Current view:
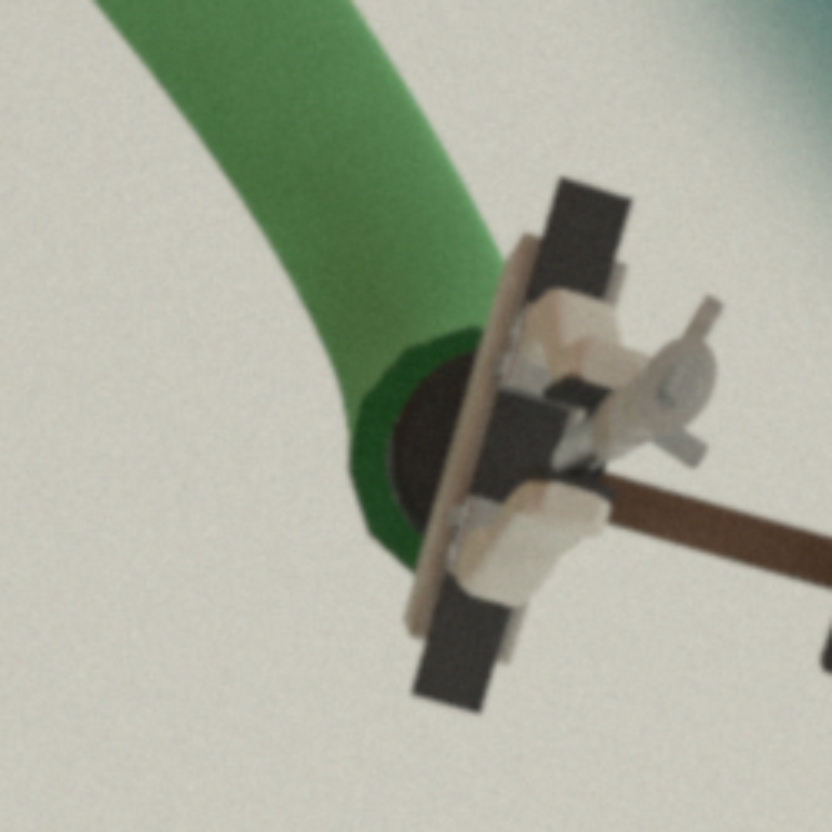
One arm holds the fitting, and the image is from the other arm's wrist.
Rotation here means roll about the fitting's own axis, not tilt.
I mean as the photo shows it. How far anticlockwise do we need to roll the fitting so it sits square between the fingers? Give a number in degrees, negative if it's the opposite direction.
15.8

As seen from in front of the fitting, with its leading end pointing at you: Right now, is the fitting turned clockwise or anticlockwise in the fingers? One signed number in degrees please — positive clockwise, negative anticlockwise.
15.8

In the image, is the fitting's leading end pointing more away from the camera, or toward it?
toward

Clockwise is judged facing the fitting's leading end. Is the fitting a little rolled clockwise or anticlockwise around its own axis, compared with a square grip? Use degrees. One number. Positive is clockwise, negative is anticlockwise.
15.8
